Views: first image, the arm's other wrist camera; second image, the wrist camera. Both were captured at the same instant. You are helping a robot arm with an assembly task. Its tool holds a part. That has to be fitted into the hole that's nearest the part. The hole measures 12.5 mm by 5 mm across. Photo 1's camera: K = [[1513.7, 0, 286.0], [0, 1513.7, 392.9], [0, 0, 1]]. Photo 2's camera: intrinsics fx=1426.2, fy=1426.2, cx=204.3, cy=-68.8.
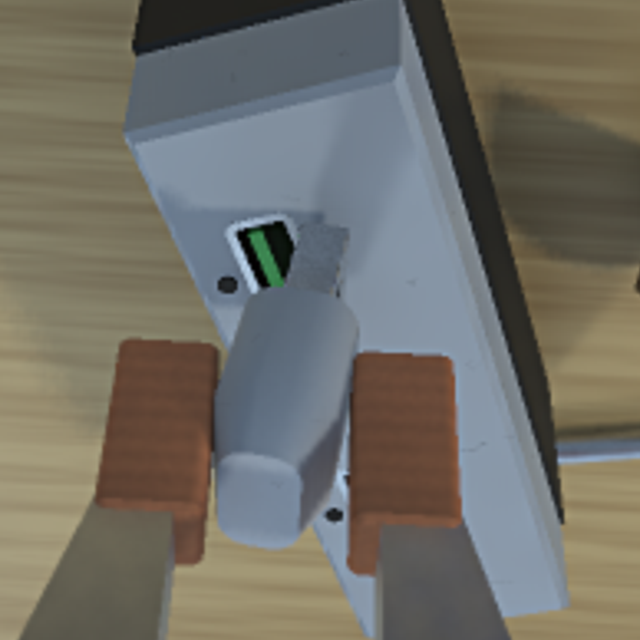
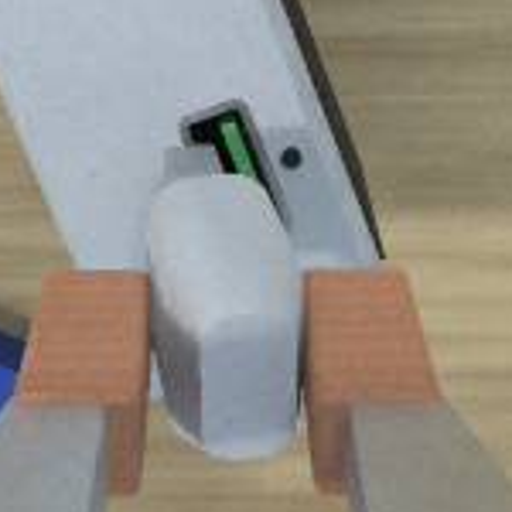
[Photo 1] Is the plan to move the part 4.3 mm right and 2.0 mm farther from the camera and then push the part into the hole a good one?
No. That move goes the wrong way. Tilt the part's rear end 9.1° right, pivoting on its tip. Twist it 20.0° counterclockwise, as seen from its rear end. Shift the part 4.3 mm left and 2.0 mm farther from the camera. Then push it straight in.
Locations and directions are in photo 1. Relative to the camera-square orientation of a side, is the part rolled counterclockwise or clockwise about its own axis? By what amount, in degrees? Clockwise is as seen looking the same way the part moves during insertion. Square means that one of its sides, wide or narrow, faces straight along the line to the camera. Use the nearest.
8.6° counterclockwise
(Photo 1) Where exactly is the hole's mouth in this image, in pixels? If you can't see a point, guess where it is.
(279,272)
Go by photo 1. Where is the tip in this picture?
(323,272)
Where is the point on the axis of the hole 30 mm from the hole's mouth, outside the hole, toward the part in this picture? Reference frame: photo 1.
(263,511)
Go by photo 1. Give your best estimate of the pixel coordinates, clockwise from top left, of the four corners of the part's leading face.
(303,219), (351,226), (342,322), (297,315)
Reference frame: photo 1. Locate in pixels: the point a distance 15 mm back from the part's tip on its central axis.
(293,379)
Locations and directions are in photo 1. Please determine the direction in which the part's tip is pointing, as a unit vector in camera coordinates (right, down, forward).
[0.20, -0.69, 0.70]
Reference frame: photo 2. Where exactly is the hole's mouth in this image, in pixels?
(236,176)
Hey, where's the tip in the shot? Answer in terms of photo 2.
(189,207)
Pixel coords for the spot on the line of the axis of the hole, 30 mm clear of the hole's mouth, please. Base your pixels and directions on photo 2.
(242,344)
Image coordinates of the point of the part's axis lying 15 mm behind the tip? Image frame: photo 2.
(216,286)
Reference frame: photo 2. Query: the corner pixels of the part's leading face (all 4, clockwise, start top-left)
(163,146), (213,143), (215,265), (166,269)
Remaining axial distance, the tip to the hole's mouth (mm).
1.9 mm
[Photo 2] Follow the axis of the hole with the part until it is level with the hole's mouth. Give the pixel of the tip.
(190,198)
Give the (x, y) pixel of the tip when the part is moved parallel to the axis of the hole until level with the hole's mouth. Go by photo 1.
(323,259)
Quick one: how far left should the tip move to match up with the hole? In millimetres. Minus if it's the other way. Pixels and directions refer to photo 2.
-4.2
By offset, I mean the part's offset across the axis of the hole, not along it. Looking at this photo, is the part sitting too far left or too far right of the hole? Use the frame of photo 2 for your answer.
It's sitting too far left.
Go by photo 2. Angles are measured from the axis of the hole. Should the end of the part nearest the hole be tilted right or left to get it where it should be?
right
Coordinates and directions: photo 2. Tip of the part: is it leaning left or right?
Left.
